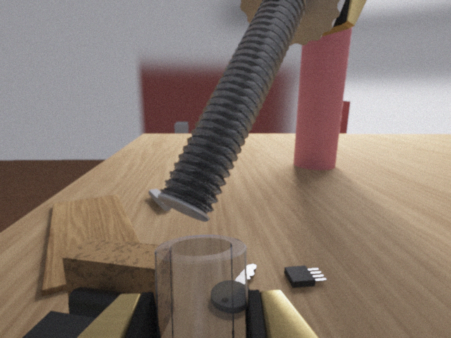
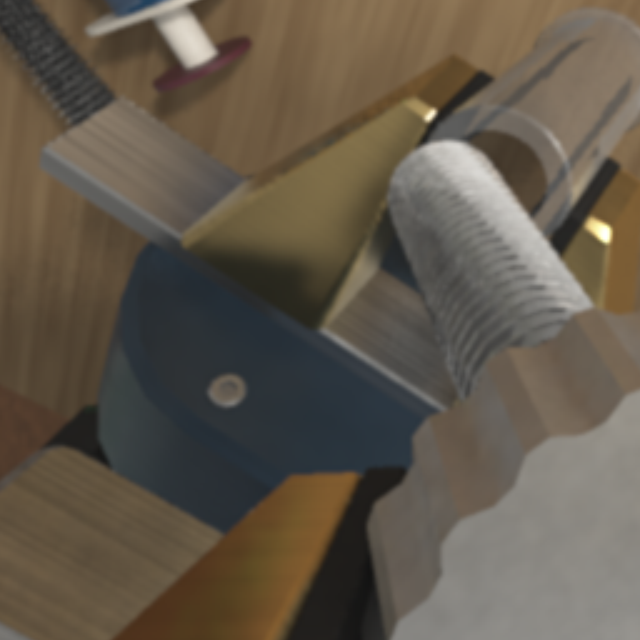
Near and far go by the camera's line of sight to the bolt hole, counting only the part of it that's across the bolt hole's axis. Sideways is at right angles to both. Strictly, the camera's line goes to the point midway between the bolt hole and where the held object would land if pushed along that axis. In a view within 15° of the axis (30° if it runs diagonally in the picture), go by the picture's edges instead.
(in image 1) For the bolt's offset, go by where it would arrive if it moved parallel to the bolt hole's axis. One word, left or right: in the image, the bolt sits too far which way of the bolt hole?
left
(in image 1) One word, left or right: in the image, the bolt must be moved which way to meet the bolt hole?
right
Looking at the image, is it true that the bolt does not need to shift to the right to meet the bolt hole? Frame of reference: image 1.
No
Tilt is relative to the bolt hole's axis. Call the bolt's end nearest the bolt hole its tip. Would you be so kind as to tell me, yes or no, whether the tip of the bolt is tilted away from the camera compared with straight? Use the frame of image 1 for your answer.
No
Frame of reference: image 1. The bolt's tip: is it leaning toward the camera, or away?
toward
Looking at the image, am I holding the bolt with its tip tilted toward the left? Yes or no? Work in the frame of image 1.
Yes
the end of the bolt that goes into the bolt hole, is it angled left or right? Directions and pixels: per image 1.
left
